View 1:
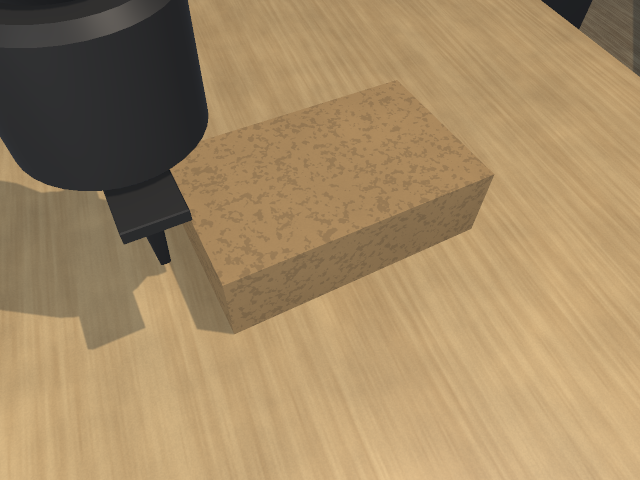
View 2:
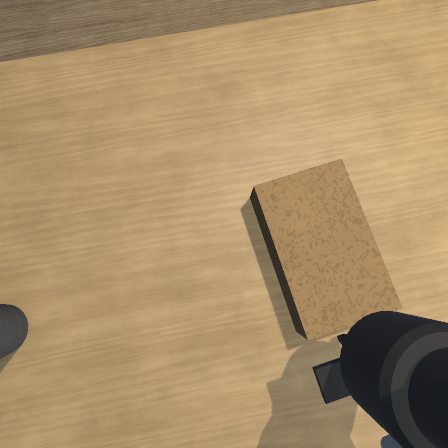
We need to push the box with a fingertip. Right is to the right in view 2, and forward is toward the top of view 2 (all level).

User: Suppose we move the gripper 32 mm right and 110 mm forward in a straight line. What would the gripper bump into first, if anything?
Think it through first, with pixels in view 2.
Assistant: Path of the gripper's tip: (340, 337) to (363, 228)
Height above the table: 10 mm to 10 mm
After 15 mm, a finger hits the box at (365, 320).
Answer: The box
